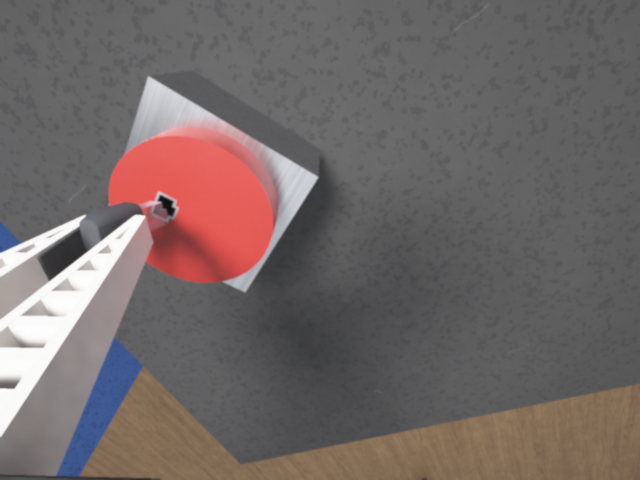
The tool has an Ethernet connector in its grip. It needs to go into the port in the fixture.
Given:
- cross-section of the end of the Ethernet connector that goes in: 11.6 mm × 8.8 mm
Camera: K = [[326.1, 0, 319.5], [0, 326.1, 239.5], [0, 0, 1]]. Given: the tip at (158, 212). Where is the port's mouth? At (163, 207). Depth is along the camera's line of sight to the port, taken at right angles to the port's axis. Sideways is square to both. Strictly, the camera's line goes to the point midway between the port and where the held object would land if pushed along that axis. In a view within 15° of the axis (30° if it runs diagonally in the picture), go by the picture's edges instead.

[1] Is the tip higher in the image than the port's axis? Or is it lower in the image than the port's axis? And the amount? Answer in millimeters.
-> 0.3 mm lower
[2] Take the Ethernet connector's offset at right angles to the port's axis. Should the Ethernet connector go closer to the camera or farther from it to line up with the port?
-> Closer
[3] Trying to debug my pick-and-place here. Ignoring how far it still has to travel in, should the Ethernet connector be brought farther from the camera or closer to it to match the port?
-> Closer
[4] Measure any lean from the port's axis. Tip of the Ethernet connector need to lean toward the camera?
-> No
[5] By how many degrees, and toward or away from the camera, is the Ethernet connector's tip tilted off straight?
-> 6 degrees, toward the camera.
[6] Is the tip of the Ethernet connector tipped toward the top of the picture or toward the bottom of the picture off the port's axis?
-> down
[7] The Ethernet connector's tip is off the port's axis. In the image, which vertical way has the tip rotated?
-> Down
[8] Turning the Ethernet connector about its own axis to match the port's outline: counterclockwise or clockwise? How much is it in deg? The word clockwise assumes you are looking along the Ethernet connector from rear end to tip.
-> 31° clockwise
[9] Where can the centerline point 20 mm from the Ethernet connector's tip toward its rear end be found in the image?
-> (125, 224)
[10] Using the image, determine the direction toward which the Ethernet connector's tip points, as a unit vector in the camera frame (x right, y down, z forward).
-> [0.28, -0.34, 0.90]
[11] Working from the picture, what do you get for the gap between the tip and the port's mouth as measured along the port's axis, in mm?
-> 3.7
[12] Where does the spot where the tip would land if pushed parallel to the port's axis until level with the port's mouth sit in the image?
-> (161, 209)
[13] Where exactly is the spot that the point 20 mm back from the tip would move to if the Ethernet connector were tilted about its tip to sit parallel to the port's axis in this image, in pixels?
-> (138, 231)
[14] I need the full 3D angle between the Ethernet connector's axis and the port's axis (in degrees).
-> 18
